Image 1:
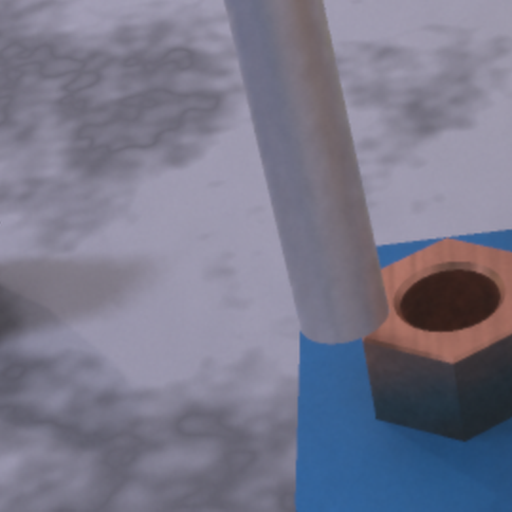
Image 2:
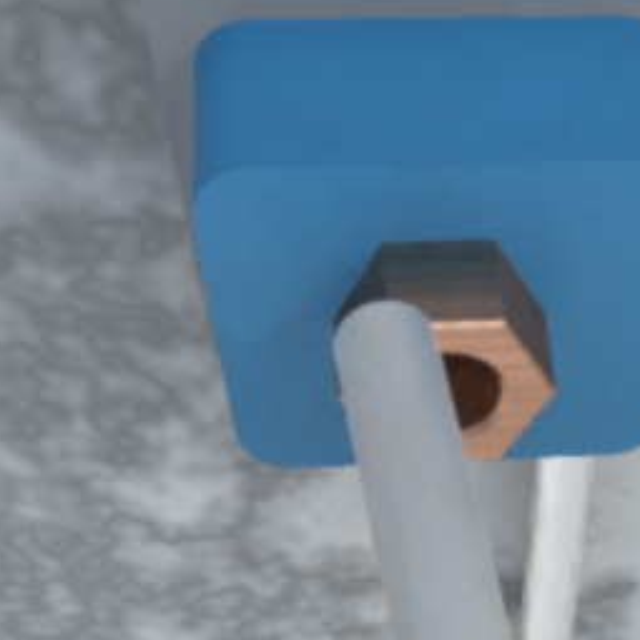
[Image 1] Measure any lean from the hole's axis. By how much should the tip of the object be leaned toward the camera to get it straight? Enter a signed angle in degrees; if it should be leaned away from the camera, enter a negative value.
-6°
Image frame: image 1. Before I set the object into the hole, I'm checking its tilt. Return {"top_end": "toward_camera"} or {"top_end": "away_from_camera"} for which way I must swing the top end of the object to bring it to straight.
{"top_end": "toward_camera"}
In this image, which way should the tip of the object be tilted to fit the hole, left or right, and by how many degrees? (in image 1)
Left, 2 degrees
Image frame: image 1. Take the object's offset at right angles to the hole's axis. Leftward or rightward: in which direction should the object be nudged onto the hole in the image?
Rightward
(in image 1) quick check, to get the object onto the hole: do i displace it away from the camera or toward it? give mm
away from the camera, 5.5 mm
